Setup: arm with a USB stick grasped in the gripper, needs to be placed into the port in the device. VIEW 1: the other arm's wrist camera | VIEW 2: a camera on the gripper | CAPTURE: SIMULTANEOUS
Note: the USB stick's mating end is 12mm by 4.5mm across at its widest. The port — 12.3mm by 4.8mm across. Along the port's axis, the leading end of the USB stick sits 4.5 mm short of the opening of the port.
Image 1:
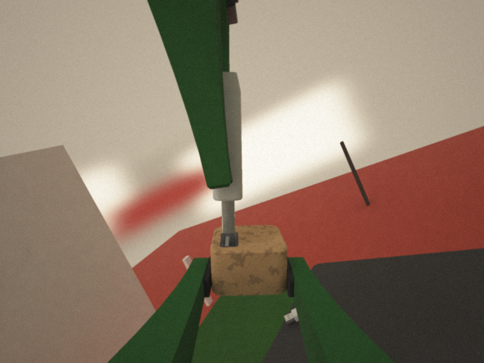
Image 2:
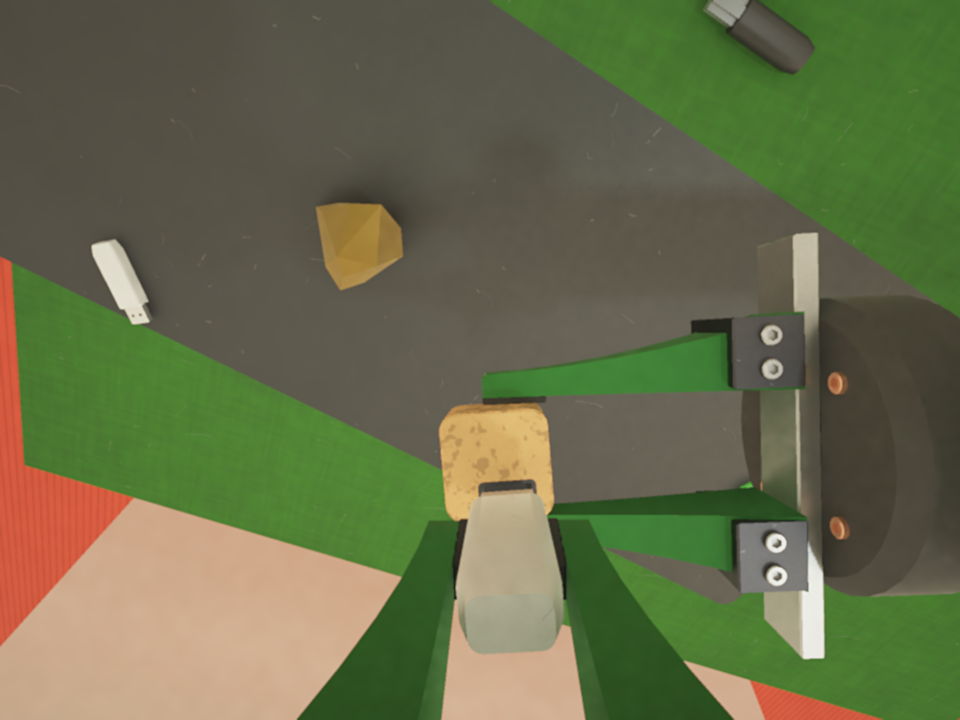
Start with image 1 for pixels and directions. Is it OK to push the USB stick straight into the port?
Yes. It's lined up and straight, so slide it straight in.
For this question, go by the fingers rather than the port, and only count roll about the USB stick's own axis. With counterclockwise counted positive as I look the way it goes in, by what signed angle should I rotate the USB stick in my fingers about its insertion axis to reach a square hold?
-3°
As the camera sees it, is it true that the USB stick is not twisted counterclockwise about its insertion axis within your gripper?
No
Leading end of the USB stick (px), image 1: x=229, y=227
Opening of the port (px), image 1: x=229, y=239
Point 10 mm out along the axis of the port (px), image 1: x=228, y=213
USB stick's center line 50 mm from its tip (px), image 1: x=225, y=86
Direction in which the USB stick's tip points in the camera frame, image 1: [0.02, 0.98, 0.18]
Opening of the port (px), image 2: x=507, y=494
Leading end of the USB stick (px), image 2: x=507, y=500
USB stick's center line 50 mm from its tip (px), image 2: x=510, y=611
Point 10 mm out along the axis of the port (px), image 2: x=507, y=507
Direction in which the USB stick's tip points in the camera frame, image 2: [0.05, -0.05, 1.00]
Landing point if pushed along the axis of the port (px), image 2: x=507, y=494
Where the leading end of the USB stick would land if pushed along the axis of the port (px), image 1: x=229, y=239
